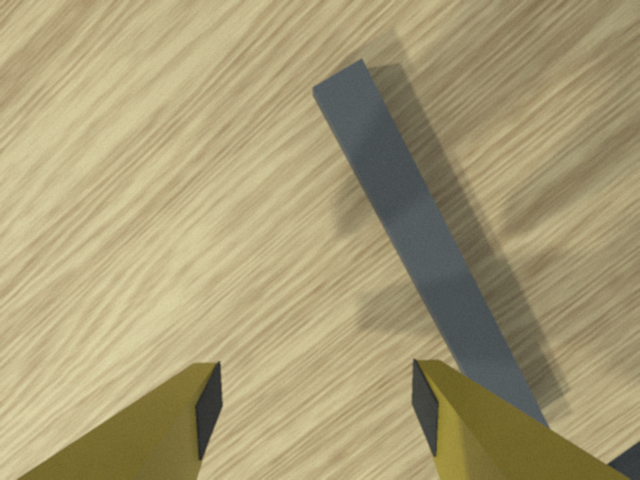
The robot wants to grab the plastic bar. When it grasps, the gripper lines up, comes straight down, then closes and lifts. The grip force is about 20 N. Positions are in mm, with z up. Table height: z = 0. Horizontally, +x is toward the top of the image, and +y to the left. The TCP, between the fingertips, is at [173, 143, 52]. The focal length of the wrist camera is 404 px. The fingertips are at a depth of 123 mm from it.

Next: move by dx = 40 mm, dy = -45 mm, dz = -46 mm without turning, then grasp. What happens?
It's held firmly, and lifts cleanly.

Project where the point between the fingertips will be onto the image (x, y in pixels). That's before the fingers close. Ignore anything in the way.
[428, 231]

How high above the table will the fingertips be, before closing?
6 mm

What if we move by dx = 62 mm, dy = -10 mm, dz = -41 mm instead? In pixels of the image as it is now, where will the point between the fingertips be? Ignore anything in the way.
[342, 175]

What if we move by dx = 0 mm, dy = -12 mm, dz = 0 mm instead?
[357, 382]

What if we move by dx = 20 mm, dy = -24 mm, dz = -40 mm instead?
[377, 283]

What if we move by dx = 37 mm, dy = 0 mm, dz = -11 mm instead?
[316, 255]
